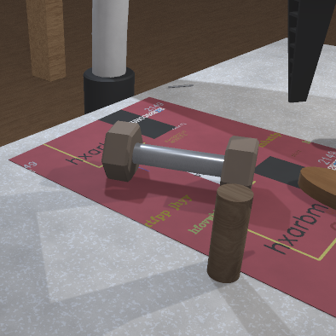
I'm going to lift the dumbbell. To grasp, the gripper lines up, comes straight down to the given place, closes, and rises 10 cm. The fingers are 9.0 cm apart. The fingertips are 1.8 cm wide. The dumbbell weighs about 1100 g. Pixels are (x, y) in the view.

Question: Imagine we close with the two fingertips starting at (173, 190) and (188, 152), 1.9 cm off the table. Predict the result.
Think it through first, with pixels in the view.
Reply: Way in: clear.
The fingers overlap it by 2.2 cm from their tips.
Width at the pads: 2.3 cm
Once gripped, the pads press on it head-on.
Weight: about 1100 g
Center of mass: (178, 159), 0.5 cm horizontally from the middle of where it's gripped
The pads can hold that.
Answer: It's held firmly, and lifts cleanly.
